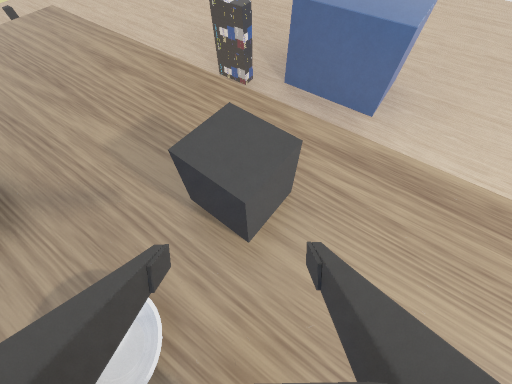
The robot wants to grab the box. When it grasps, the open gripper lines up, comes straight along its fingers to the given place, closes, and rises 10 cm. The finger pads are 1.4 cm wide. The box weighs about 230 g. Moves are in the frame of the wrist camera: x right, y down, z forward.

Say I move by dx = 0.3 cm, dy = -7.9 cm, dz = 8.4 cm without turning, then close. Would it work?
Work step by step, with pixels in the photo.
Open fingertips: (207, 144) and (290, 143)
Their height above the table: 11.7 cm
Way in: clear.
Between the pads: nothing. They close 1.9 cm short of it.
Answer: No

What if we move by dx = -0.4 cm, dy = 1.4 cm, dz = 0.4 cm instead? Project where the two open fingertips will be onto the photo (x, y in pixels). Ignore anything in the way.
(165, 277) and (297, 275)

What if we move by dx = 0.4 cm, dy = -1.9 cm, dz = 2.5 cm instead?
(190, 216) and (304, 214)

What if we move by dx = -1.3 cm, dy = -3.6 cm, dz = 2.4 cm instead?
(164, 191) and (279, 189)

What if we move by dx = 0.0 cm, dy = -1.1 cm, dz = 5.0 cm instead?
(193, 223) and (292, 222)

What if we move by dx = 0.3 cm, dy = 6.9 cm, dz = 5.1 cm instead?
(198, 326) and (296, 324)

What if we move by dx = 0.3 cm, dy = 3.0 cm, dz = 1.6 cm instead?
(183, 295) and (305, 293)

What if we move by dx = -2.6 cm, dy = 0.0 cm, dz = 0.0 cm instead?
(123, 255) and (259, 253)

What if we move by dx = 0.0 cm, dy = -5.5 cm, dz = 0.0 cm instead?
(170, 157) and (306, 155)
